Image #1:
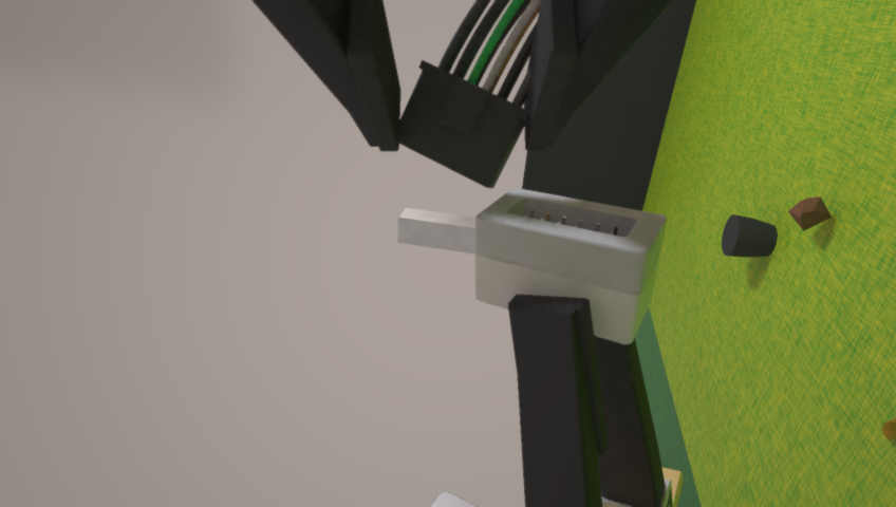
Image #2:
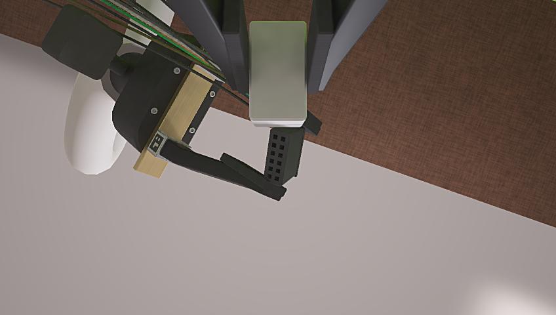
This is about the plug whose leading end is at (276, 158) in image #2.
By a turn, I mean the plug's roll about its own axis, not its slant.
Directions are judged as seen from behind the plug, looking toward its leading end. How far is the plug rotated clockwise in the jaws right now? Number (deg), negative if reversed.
12

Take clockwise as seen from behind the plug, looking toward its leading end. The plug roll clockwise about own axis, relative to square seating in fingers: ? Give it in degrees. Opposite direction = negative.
12

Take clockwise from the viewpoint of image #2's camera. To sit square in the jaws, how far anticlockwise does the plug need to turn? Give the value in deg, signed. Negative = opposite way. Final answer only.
-12
